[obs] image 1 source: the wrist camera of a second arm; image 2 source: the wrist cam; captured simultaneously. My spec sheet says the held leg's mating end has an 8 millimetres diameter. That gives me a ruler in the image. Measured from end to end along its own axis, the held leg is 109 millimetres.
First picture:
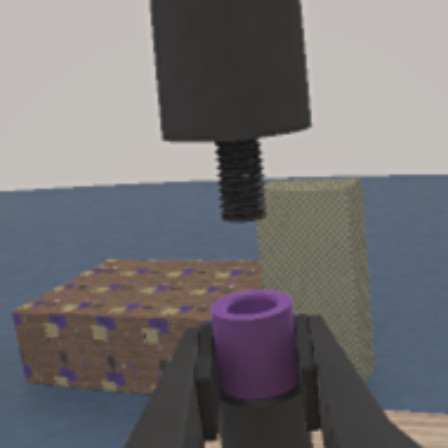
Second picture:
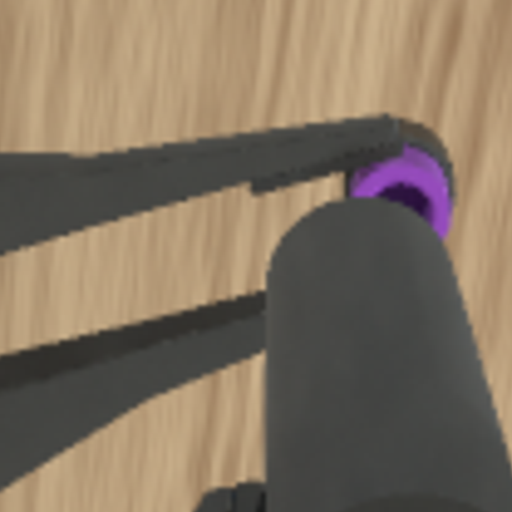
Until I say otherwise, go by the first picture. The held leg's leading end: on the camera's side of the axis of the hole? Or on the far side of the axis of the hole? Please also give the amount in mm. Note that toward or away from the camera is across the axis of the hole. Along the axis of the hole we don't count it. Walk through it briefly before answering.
The first picture: tip at (244, 217), hole at (251, 304)
The second picture: tip at (356, 260), hole at (400, 214)
Let g be the gap along the axis, d the offset away from the first picture's camera, and s the offset to the right in the first picture
s ≈ 0.5 mm
In the first picture it looks 14.3 mm out along the axis: 0.94 g + 0.35 d = 14.3
In the second picture it looks -6.4 mm across the axis (right is positive): 0.98 d + 0.21 s = -6.4
Solving: g = 17.7 mm, d = -6.6 mm
=> camera's side, 6.6 mm
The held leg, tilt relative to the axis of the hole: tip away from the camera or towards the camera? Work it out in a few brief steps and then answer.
If it were straight, the held leg would be seen about 75° from end-on
It's seen about 78° from end-on
Its back end leans 78 - 75 = 3° away from the camera, so its tip points towards the camera
=> towards
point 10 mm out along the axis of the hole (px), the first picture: (245, 250)
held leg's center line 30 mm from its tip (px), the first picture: (228, 34)
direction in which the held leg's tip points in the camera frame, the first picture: [0.09, 0.94, 0.33]
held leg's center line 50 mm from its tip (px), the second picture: (373, 379)
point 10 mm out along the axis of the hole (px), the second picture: (401, 230)
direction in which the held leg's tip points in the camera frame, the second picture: [-0.06, -0.36, 0.93]
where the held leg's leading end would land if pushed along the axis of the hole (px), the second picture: (357, 230)
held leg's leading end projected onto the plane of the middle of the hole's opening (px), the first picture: (255, 317)
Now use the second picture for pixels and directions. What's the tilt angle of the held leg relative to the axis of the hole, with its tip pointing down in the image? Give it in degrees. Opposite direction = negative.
-1
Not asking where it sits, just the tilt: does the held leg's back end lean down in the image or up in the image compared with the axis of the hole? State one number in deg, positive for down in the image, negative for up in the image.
+1
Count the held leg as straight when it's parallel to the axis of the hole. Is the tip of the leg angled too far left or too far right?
Too far left
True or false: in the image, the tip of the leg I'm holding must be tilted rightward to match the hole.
True
